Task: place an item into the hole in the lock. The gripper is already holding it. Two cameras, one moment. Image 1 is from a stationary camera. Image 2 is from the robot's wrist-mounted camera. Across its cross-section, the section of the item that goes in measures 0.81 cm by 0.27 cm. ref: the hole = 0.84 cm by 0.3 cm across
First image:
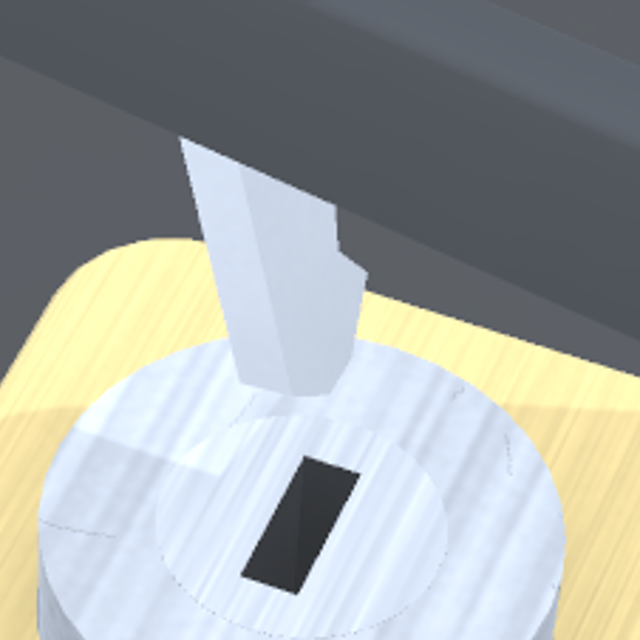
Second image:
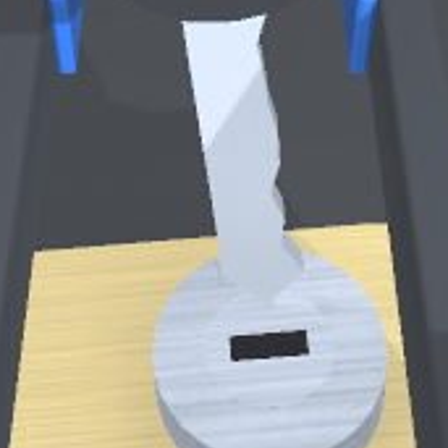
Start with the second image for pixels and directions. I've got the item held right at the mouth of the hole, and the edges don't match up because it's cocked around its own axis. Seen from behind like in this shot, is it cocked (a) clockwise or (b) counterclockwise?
a
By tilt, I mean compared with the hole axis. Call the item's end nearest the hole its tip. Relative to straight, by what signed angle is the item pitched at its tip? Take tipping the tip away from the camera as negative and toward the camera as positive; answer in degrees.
+10.5°
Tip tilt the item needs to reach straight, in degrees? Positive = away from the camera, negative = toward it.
+10.5°
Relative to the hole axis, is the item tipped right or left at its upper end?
Left
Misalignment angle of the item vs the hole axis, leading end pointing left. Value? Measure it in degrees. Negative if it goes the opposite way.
-5.0
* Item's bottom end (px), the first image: (314, 370)
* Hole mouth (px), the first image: (301, 525)
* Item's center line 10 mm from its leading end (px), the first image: (280, 221)
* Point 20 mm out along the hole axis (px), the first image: (323, 238)
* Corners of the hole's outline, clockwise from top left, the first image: (304, 455), (361, 474), (297, 596), (239, 576)
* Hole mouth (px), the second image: (269, 345)
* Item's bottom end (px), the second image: (267, 285)
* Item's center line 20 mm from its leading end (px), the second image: (245, 130)
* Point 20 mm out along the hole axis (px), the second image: (266, 232)
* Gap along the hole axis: 11.3 mm
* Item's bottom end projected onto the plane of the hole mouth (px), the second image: (268, 346)
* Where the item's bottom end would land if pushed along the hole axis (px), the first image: (302, 526)
